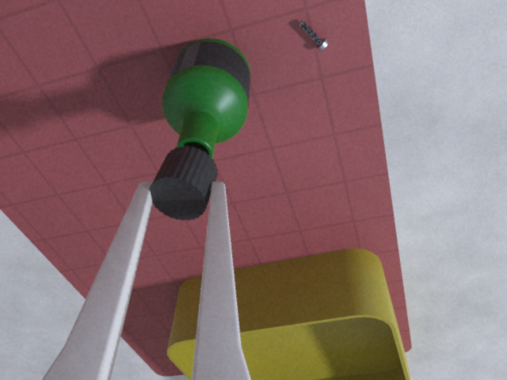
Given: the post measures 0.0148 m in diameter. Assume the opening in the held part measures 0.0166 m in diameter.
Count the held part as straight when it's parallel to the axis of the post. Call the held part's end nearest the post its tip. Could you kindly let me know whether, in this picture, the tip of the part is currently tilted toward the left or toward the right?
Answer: The tip is tilted toward the right.
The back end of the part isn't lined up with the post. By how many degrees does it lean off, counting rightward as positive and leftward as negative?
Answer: -7.0°
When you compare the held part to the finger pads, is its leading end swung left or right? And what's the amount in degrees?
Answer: Right, 10.2°
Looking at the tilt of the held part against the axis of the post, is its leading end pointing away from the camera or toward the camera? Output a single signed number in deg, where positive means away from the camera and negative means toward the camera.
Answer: -2.3
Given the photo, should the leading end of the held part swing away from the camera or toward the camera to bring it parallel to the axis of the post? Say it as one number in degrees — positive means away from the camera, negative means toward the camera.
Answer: 2.3
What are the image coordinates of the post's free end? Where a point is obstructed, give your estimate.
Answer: x=194, y=154
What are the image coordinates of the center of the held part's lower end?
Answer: x=191, y=168
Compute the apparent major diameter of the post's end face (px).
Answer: 38 px
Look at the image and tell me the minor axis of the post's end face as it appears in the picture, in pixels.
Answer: 29 px
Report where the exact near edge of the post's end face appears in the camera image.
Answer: x=197, y=139
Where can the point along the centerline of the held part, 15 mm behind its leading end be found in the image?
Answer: x=179, y=195
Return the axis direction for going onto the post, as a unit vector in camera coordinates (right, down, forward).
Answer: [0.05, -0.66, 0.75]
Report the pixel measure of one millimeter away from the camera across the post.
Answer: 2.0
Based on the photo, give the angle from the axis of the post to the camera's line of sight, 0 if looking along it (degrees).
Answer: 38.8°
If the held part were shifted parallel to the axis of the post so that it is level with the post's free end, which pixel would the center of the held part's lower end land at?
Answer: x=194, y=153
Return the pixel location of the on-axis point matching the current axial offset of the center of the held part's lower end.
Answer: x=190, y=168
